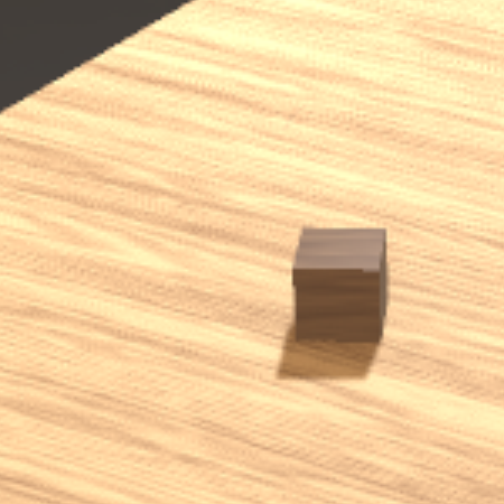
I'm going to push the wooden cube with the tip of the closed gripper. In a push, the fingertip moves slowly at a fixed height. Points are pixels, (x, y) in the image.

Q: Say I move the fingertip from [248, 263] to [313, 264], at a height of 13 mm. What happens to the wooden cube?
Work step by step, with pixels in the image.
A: In the image, it goes mostly right.
The center of mass is at [341, 284].
The push's line passes above the center of mass.
Pushing right, above the center of mass, turns it clockwise.
Answer: It slides, and turns clockwise by about 25° (seen from above).
